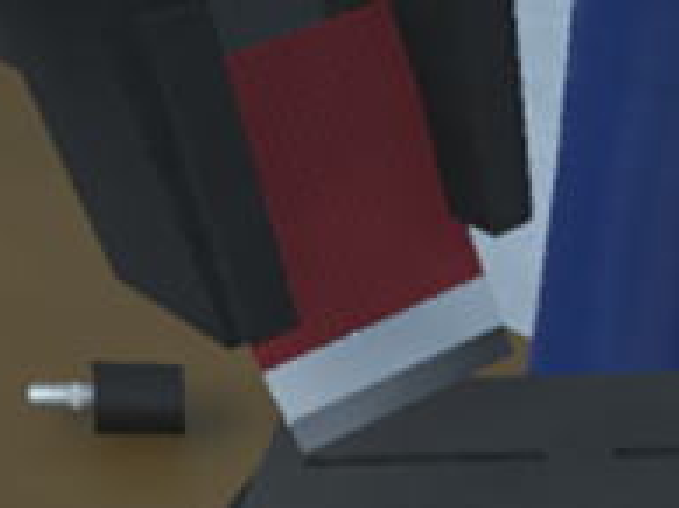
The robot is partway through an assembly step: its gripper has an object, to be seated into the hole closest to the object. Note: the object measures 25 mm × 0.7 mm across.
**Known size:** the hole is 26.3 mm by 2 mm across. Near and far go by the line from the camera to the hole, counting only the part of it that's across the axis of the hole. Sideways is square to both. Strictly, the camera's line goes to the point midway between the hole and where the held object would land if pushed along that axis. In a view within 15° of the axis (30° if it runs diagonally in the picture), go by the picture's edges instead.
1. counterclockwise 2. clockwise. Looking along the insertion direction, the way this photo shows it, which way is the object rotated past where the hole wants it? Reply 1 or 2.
1
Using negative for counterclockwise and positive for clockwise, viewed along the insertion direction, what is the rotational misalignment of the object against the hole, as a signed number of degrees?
-31°
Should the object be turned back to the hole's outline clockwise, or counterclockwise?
clockwise
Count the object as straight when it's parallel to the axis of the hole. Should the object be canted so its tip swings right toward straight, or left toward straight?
Left
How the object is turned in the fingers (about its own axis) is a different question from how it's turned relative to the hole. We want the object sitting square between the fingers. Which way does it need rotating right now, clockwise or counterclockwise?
It needs rotating counterclockwise, by 15°.
